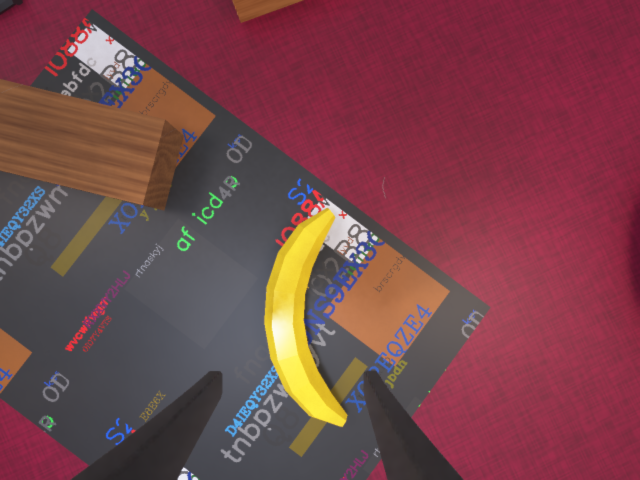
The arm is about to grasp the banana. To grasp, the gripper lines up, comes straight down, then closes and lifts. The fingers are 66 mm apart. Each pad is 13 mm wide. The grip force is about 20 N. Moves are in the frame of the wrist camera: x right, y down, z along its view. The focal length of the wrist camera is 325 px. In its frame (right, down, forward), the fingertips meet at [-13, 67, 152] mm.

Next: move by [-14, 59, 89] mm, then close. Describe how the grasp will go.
A finger hits the banana on the way in.

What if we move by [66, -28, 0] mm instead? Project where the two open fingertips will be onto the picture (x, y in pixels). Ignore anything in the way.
[363, 324] and [503, 324]

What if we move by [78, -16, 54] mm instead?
[370, 321] and [474, 321]

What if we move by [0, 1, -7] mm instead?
[217, 393] and [365, 392]

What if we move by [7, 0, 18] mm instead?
[246, 368] and [372, 368]
